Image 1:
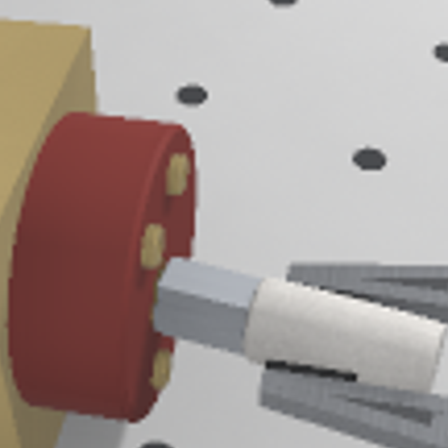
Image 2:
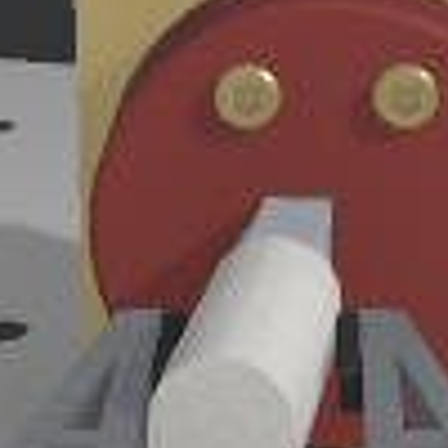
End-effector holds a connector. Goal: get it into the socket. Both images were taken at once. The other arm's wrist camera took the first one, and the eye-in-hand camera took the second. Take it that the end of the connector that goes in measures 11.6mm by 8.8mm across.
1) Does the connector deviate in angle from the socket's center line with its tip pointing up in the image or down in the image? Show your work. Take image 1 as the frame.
Tip at [165, 295]
30 mm back along its center line: [347, 342]
If it were straight, that would be at [353, 323]
The difference has a component of 19.4 px down in the image
At about 6.44 px/mm, that's 19.4 / 6.44 = 3.0 mm
Its back end leans asin(3.0 / 30) = 6° that way, so its tip points up in the image
=> Up

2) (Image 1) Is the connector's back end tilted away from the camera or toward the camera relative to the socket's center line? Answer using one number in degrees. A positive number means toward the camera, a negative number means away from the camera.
5
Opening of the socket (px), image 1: [160, 294]
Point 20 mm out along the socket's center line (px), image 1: [284, 312]
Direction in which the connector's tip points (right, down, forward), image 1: [-0.95, -0.27, 0.15]
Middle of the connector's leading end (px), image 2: [299, 253]
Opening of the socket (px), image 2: [299, 250]
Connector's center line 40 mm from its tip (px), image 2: [230, 419]
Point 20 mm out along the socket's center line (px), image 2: [299, 325]
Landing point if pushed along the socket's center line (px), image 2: [299, 250]
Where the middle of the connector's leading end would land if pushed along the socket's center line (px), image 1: [160, 294]
